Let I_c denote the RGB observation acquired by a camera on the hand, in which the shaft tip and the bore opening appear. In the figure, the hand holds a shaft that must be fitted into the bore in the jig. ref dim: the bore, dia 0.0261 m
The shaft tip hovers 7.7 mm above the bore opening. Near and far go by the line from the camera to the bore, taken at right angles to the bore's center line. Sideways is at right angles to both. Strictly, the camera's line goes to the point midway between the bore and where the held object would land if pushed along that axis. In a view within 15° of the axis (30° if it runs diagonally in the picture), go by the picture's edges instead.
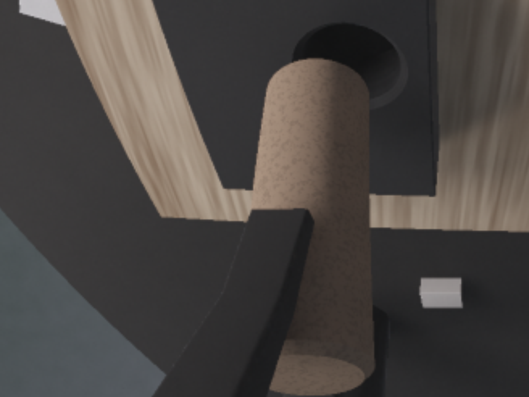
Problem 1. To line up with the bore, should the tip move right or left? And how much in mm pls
right, 6.3 mm

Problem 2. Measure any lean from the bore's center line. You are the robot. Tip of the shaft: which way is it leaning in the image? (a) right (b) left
b

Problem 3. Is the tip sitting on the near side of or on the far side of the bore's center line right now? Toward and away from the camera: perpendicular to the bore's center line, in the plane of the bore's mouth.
far side

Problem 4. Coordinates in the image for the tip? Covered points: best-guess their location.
(318, 91)

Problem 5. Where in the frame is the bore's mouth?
(349, 69)

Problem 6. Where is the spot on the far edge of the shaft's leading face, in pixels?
(311, 120)

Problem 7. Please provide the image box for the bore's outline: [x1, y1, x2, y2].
[299, 29, 400, 105]

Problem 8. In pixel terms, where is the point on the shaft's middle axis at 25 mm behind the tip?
(312, 171)

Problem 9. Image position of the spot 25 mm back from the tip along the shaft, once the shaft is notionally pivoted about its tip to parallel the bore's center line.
(298, 169)

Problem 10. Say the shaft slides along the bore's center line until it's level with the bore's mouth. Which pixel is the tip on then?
(323, 71)
